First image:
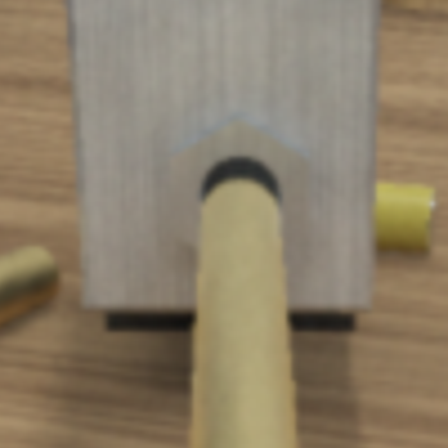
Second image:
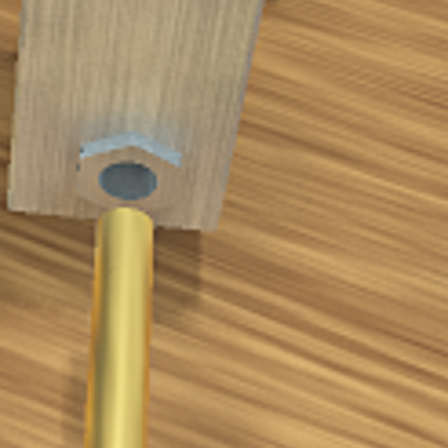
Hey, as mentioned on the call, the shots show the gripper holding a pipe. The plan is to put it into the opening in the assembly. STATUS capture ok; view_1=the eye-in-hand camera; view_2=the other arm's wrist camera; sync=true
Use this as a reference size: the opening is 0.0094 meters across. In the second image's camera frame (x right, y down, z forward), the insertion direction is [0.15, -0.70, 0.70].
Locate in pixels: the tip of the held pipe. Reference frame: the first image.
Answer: (240, 219)
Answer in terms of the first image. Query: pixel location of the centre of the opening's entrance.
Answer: (240, 197)
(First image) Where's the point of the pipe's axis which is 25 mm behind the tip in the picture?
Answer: (241, 295)
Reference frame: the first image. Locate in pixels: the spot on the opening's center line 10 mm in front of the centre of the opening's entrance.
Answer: (241, 223)
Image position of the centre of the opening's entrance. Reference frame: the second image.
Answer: (128, 181)
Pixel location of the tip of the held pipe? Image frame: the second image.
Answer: (125, 225)
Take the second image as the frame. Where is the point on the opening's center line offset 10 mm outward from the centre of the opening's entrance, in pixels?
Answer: (125, 231)
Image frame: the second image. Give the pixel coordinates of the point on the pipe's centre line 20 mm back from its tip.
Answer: (120, 332)
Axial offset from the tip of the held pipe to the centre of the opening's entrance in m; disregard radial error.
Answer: 0.0090 m
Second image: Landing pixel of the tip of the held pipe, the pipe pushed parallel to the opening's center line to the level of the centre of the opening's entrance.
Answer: (127, 180)
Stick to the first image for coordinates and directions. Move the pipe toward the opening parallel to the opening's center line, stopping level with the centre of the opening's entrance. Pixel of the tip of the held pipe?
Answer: (239, 196)
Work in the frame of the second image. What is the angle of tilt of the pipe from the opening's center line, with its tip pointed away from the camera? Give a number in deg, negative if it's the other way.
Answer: 0
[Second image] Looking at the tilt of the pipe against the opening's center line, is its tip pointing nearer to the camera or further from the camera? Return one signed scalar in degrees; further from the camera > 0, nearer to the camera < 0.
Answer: 0
